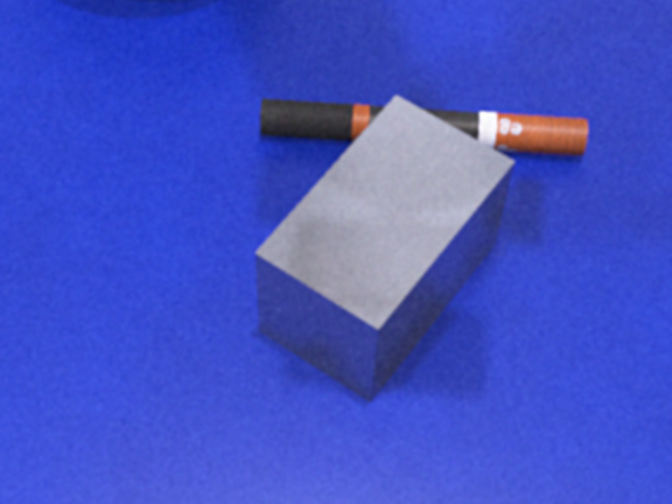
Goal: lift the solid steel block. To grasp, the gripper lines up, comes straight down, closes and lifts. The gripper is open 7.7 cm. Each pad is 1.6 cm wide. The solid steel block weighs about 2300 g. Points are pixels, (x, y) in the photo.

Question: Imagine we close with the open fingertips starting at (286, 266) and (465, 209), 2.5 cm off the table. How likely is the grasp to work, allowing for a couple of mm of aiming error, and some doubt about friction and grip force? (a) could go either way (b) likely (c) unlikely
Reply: c
